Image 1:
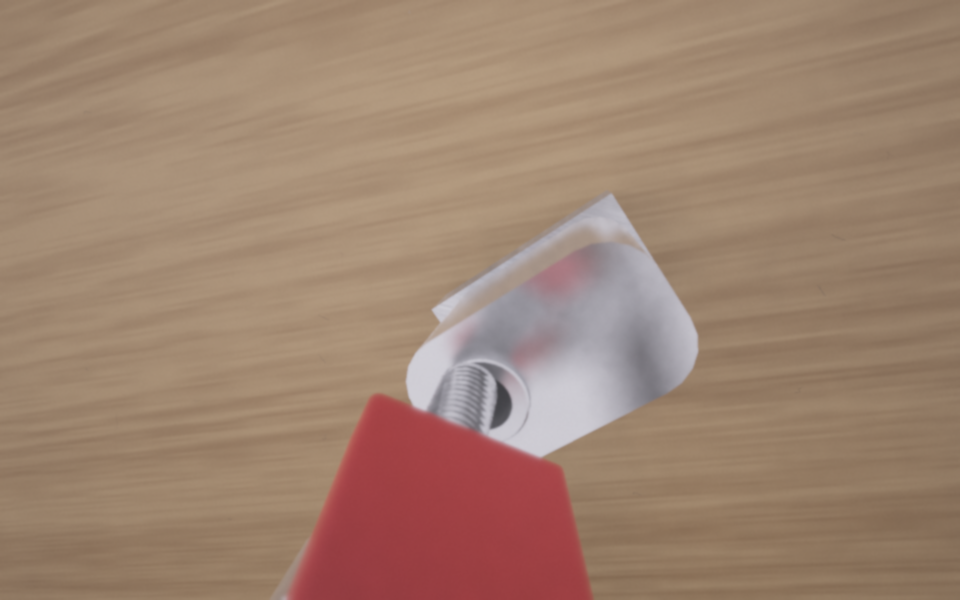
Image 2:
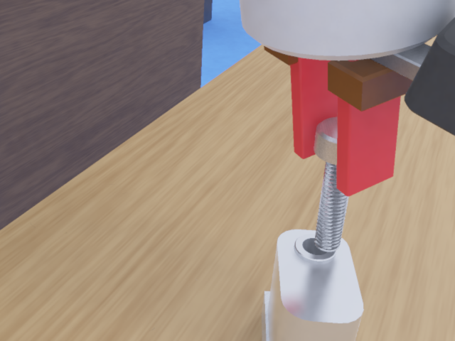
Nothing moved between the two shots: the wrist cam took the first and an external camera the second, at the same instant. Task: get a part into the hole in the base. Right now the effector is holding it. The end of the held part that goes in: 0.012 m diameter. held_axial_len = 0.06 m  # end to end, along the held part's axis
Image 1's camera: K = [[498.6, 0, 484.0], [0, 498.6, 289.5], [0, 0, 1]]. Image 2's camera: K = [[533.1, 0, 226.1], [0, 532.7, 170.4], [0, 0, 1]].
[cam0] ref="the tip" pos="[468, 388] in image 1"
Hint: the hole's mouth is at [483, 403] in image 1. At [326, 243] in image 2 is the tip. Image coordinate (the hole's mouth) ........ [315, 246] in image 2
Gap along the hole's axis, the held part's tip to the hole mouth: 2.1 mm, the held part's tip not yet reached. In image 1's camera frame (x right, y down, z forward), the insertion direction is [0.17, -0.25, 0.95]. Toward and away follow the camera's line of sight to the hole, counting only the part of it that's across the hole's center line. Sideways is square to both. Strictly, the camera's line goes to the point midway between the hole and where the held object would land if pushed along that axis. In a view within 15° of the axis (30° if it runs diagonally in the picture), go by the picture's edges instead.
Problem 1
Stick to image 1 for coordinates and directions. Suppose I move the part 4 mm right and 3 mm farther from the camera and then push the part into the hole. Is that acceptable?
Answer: Not yet. Tilt the part's back end 3° left, pivoting on its tip. Then make that move, and push it straight in.
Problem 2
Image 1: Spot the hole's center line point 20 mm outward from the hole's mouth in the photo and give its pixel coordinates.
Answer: [462, 458]
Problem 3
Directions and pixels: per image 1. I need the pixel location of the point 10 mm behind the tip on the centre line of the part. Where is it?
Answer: [460, 413]
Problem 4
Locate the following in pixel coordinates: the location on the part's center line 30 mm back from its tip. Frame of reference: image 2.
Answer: [335, 190]
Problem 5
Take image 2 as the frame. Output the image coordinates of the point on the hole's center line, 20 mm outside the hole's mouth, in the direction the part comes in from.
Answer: [322, 211]
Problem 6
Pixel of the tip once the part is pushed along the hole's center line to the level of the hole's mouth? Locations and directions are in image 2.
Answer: [326, 247]
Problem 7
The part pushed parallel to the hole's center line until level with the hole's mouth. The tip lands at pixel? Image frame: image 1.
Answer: [470, 384]
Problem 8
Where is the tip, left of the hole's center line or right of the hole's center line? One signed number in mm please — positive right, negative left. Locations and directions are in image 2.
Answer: 5
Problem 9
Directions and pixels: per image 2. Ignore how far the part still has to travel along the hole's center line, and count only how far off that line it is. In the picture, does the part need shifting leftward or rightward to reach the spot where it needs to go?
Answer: It needs shifting leftward.
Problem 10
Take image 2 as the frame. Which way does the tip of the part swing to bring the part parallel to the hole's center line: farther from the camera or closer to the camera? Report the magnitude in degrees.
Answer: closer, 2°
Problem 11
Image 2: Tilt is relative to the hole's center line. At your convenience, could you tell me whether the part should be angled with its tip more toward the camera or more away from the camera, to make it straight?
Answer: Toward
